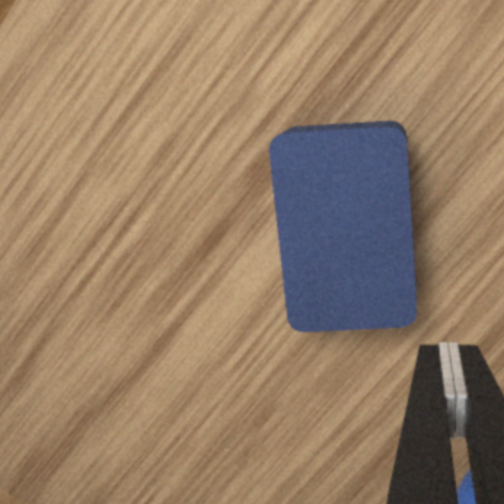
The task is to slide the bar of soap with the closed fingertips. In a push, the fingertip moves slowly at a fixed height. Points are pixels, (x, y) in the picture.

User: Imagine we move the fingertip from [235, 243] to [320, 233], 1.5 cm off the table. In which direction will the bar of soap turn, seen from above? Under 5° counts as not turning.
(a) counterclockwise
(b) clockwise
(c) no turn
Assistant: c
